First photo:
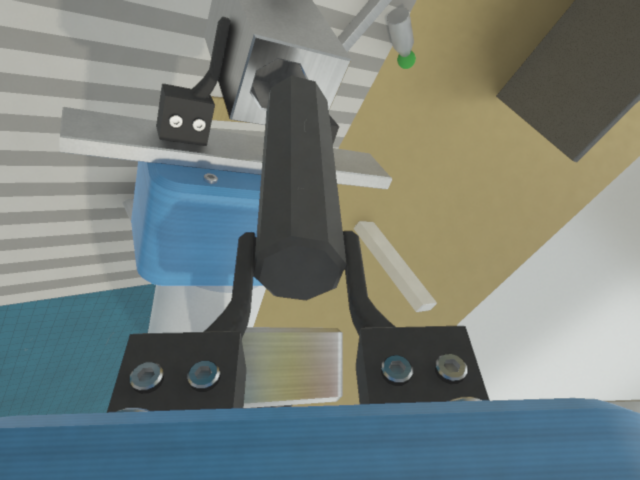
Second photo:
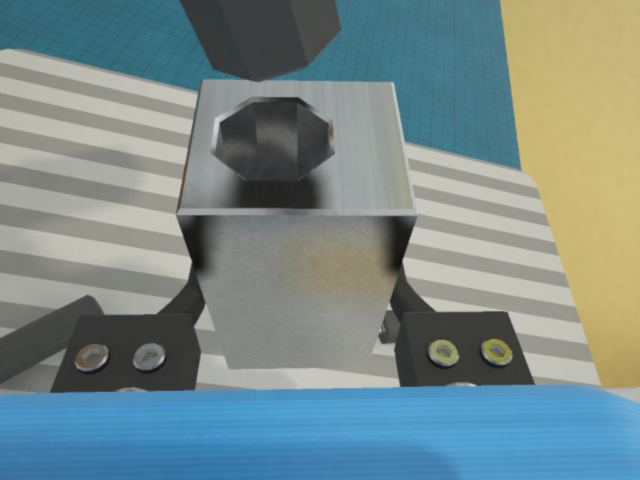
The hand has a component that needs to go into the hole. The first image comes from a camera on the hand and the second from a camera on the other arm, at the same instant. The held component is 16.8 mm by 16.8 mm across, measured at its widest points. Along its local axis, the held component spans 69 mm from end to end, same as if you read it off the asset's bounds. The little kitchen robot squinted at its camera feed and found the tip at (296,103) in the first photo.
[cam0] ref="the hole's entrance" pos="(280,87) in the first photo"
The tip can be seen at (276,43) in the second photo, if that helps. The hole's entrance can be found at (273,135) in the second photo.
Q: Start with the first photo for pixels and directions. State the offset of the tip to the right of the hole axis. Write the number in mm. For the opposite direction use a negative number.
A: 2.6

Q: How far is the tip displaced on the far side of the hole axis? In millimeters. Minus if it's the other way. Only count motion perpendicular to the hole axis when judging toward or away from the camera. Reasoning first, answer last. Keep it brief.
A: The first photo: tip at (296,103), hole at (280,87)
The second photo: tip at (276,43), hole at (273,135)
Let g be the gap along the axis, d the offset away from the first photo's camera, and s the offset to the right in the first photo
s ≈ 2.6 mm
In the first photo it looks 6.0 mm out along the axis: 0.55 g + 0.83 d - 0.01 s = 6.0
In the second photo it looks 11.7 mm out along the axis: 0.74 g - 0.54 d + 0.41 s = 11.7
Solving: g = 13.3 mm, d = -1.5 mm
Answer: -1.5

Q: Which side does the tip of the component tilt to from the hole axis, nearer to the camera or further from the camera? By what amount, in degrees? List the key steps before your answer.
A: Tip at (296,103)
50 mm back along its center line: (298,211)
If it were straight, that would be at (353,223)
The difference has a component of 27.1 px nearer to the camera
At about 2.91 px/mm, that's 27.1 / 2.91 = 9.3 mm
Its back end leans asin(9.3 / 50) = 11° that way, so its tip points further from the camera
Answer: 11° further
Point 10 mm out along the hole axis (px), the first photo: (288,104)
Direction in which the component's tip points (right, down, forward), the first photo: [-0.05, -0.69, 0.72]
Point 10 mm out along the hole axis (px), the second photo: (270,78)
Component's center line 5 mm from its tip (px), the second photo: (264,6)
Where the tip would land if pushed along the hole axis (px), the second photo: (280,123)
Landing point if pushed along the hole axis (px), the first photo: (285,79)
